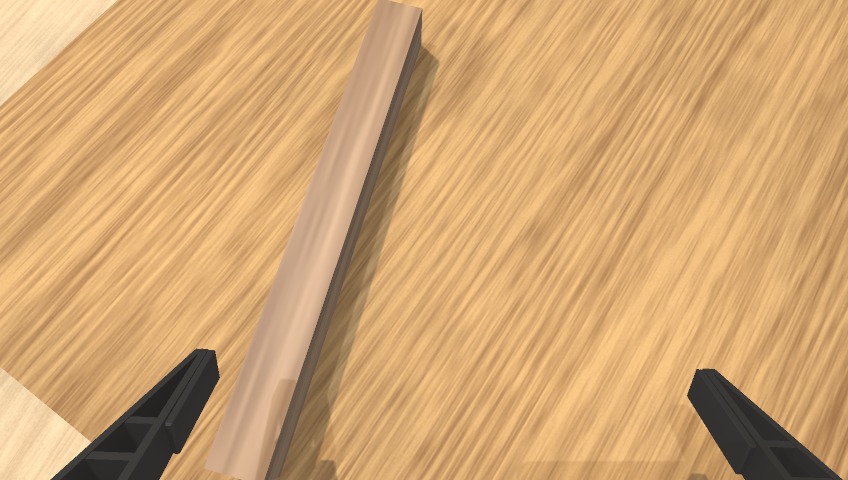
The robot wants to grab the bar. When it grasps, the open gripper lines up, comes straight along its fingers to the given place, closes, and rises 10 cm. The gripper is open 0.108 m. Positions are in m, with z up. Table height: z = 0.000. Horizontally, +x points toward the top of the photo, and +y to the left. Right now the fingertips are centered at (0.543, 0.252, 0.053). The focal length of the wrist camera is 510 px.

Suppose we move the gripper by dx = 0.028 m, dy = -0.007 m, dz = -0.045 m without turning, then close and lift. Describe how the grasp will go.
A finger hits the bar on the way in.

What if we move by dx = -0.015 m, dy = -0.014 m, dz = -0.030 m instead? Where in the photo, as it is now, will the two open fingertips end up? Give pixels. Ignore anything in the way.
(301, 427) and (693, 442)
